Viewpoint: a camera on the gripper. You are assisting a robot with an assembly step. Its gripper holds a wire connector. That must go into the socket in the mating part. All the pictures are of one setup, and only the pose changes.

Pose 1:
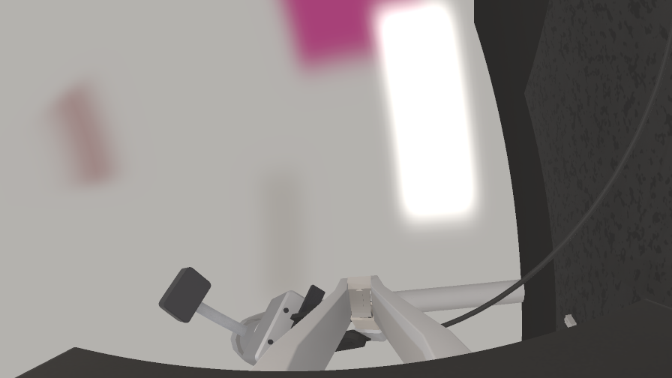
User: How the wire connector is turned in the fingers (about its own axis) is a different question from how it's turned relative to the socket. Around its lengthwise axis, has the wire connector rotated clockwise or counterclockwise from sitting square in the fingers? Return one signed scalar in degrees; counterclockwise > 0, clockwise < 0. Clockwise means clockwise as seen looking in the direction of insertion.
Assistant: -3
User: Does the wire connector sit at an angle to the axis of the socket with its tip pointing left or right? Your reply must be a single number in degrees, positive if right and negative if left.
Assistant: -14
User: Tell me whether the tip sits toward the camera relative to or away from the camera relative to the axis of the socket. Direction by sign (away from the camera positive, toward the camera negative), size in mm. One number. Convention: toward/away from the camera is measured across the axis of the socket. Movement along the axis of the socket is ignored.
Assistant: -2.4
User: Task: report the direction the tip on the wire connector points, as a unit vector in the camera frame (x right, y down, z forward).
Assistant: [0.10, 0.86, 0.51]
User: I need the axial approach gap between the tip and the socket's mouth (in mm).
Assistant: 3.9 mm

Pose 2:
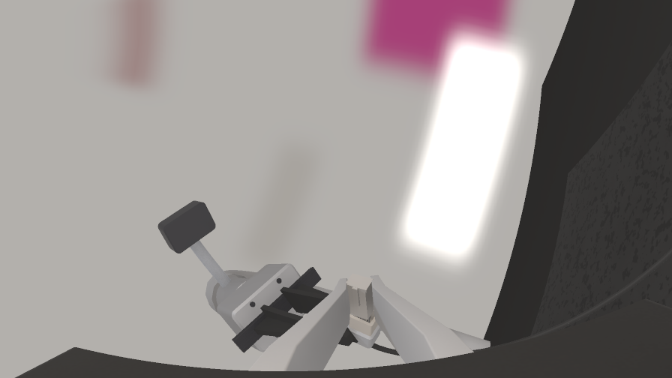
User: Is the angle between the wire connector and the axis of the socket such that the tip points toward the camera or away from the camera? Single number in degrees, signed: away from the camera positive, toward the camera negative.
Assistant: -4
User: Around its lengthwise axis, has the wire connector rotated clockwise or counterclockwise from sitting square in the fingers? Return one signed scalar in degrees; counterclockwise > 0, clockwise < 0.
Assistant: -29
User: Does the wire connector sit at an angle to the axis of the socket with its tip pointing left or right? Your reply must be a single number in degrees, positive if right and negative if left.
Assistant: 6
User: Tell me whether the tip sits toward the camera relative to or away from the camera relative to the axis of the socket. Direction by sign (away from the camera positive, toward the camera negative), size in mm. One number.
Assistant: -3.5
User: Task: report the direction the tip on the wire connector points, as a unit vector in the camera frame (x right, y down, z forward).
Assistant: [0.12, 0.88, 0.47]
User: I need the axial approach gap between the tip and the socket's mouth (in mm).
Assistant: 6.1 mm

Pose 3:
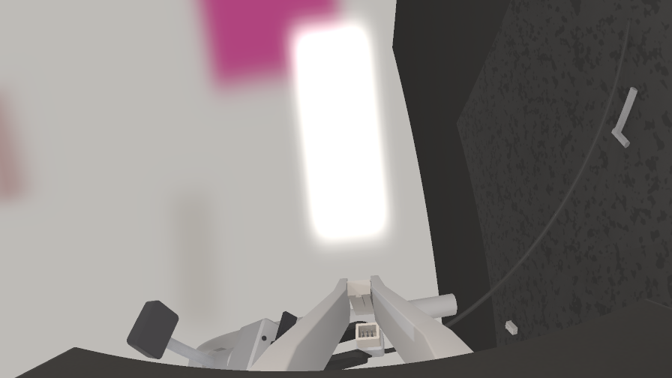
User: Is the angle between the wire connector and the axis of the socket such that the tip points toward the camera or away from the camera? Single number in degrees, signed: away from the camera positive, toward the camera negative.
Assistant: 9
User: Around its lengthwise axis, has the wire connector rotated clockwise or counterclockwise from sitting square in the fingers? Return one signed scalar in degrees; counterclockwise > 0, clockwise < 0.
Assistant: -3
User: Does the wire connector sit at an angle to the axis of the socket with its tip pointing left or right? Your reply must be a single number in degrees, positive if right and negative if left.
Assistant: 2
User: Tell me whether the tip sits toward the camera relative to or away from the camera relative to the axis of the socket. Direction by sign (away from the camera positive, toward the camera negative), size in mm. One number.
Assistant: -2.0
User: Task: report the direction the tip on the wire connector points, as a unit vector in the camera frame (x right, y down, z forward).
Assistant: [0.20, 0.72, 0.67]
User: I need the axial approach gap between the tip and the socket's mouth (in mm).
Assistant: 29.0 mm

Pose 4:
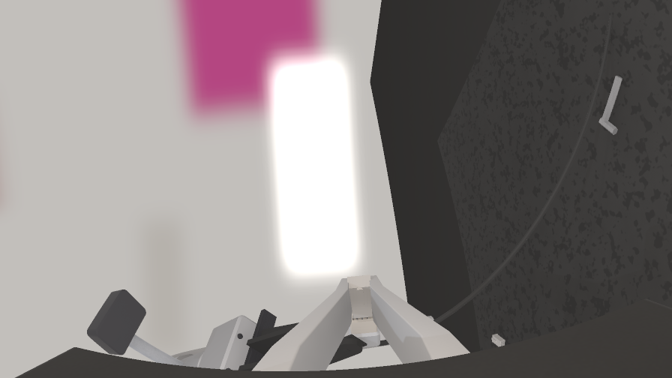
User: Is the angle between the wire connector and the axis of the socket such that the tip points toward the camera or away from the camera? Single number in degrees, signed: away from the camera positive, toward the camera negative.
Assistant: 0
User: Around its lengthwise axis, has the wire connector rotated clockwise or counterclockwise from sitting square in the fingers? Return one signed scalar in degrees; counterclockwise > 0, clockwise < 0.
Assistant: 0
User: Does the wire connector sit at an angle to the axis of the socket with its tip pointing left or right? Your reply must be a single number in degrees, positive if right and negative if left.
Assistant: 0
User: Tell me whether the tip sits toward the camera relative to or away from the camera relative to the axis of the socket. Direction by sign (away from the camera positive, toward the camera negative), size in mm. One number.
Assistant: 0.0
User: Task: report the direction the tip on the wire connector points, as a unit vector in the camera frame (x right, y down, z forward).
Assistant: [0.12, 0.88, 0.47]
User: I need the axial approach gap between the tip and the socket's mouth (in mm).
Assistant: 0.8 mm

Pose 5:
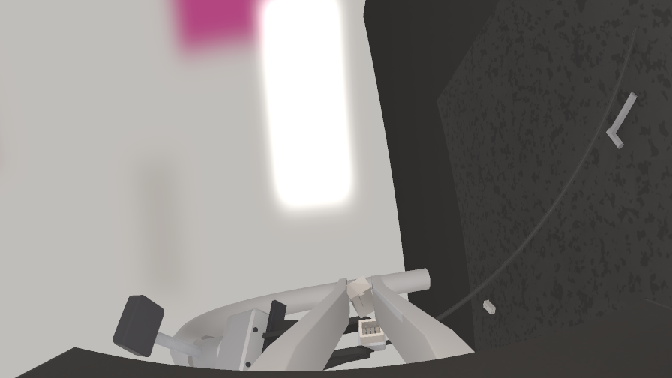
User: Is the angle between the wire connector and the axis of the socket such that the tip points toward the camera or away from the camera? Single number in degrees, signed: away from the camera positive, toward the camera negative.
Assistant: 1
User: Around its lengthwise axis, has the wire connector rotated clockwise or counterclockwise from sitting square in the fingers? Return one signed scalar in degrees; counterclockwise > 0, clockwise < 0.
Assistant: 24
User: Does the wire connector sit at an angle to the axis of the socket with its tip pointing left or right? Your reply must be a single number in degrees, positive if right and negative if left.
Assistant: 8
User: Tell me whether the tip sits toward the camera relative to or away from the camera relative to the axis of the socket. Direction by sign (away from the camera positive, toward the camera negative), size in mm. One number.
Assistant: -0.6
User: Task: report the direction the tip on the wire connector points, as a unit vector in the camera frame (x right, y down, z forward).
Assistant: [0.24, 0.73, 0.64]
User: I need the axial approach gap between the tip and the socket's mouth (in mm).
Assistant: 27.7 mm

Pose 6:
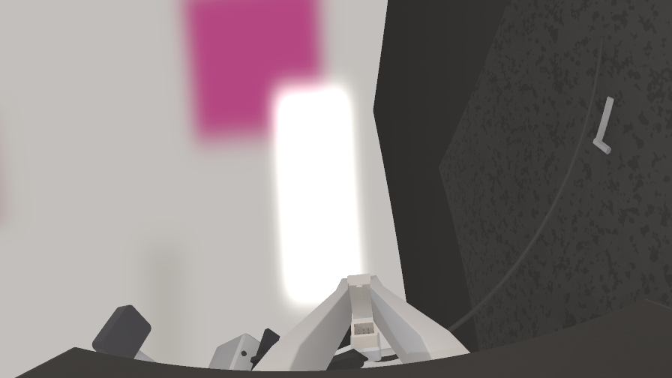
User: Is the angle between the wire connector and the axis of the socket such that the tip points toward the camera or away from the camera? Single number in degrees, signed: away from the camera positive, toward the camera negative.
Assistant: 0
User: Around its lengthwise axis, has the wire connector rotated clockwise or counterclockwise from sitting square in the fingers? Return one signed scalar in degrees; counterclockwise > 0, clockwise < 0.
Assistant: 0
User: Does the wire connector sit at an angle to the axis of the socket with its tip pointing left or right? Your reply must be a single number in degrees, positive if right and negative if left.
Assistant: 0
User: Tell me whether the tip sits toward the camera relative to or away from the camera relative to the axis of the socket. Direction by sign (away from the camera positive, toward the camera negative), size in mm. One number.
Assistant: -0.3
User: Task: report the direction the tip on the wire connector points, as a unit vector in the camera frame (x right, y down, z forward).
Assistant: [0.12, 0.92, 0.38]
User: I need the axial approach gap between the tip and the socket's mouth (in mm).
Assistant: 13.7 mm

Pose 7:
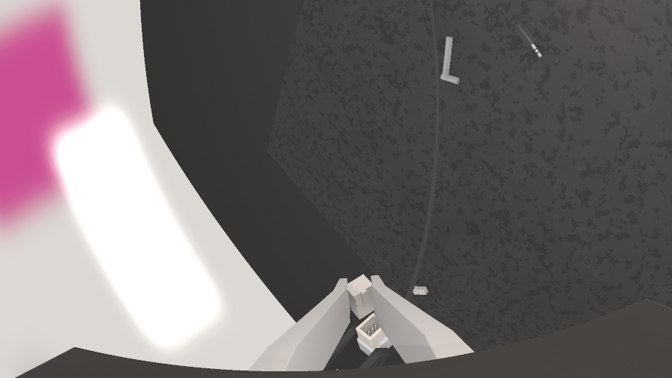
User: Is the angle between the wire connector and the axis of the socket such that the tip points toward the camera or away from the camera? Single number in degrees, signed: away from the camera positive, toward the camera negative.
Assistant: 4
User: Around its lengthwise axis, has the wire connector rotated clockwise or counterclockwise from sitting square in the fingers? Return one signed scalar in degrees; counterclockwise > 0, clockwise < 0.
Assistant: 31
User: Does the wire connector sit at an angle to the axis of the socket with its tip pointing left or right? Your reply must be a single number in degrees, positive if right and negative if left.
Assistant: -3
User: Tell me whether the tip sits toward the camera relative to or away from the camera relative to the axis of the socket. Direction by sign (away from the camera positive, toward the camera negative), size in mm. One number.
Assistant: 4.7
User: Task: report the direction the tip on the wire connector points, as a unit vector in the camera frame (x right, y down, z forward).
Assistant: [0.16, 0.79, 0.60]
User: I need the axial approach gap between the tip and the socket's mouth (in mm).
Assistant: 12.3 mm

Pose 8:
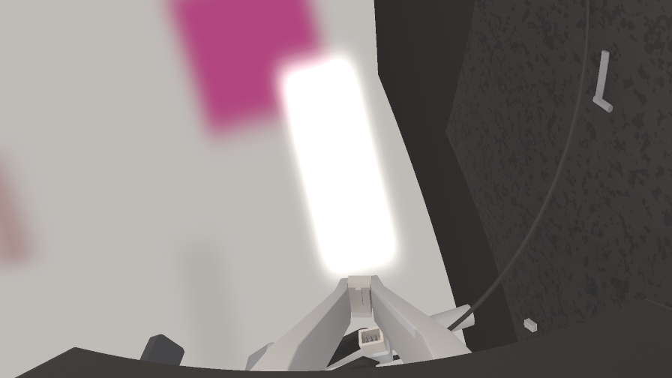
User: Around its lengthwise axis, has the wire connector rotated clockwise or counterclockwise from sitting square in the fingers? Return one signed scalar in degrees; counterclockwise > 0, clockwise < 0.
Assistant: -8
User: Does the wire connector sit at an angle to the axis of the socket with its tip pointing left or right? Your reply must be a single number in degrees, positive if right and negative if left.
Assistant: -10
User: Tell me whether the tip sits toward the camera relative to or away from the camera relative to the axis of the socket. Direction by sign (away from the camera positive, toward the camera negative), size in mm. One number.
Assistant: 1.1
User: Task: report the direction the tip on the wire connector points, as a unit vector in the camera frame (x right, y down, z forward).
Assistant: [0.12, 0.88, 0.47]
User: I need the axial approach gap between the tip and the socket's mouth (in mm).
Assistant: 23.1 mm
